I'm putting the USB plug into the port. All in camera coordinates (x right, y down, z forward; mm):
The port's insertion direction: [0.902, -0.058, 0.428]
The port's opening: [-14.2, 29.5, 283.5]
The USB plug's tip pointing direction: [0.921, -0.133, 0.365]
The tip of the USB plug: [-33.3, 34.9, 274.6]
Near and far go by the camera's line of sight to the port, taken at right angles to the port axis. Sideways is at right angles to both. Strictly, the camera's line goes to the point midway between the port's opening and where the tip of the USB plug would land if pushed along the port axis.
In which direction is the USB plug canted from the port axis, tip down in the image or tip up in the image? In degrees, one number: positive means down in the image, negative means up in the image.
-4
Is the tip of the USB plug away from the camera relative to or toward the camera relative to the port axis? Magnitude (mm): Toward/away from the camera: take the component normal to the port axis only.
1 mm away
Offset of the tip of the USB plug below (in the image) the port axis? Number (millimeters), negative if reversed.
4
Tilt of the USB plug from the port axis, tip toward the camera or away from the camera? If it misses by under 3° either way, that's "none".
toward
